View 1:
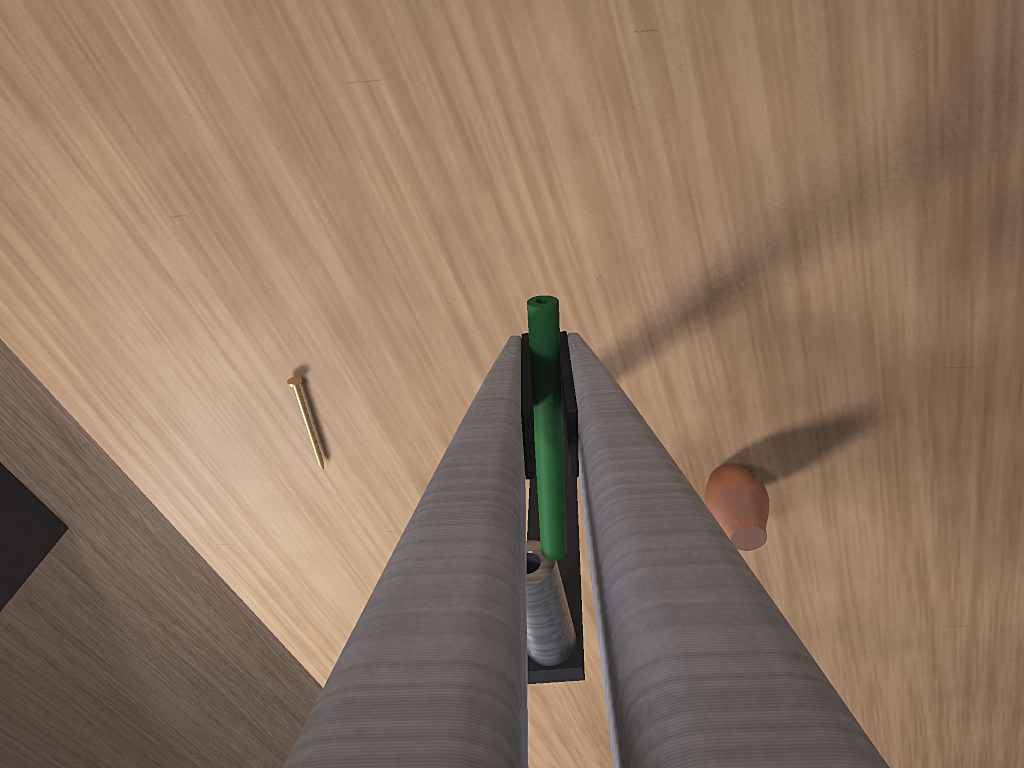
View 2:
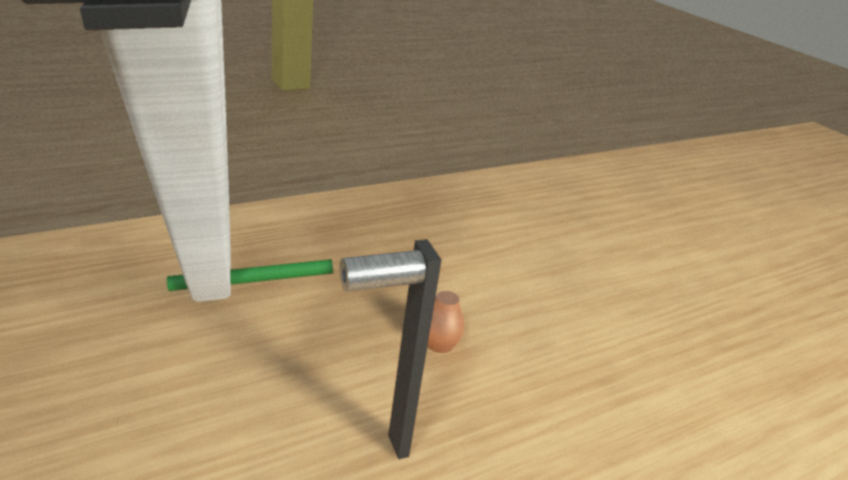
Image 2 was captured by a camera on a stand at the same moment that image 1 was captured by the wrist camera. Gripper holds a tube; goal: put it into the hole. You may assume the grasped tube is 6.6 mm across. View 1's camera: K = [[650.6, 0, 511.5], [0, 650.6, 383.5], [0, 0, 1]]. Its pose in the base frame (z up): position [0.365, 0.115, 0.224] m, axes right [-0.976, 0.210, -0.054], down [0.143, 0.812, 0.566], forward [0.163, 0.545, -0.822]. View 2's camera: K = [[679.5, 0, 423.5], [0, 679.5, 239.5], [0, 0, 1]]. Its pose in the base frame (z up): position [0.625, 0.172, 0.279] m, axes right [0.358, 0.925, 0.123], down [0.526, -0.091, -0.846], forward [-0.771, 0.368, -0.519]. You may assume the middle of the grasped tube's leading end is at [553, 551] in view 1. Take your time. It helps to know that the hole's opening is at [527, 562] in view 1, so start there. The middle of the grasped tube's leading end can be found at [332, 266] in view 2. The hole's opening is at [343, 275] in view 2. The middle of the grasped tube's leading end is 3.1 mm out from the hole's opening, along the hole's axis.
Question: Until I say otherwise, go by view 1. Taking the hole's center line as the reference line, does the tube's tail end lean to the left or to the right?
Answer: right
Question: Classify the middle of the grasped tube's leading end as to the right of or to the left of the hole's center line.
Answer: right
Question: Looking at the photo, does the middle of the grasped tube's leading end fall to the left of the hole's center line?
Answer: no
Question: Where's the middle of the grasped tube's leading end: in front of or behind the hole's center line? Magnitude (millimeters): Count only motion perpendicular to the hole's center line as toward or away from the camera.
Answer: in front, 1.5 mm
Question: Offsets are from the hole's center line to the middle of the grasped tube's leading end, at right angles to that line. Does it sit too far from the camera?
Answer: No.
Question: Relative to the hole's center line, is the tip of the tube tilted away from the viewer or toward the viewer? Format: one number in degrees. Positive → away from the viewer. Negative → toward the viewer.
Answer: -4
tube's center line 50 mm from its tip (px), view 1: [546, 379]
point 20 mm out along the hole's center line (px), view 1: [511, 508]
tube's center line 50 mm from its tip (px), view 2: [214, 278]
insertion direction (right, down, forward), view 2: [0.93, -0.09, 0.37]
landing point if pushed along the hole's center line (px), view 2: [339, 265]
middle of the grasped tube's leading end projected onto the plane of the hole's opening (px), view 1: [556, 558]
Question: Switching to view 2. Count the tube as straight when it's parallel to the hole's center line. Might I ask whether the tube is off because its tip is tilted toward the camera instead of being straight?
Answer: Yes
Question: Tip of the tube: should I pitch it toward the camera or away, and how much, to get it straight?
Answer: Away, 10°
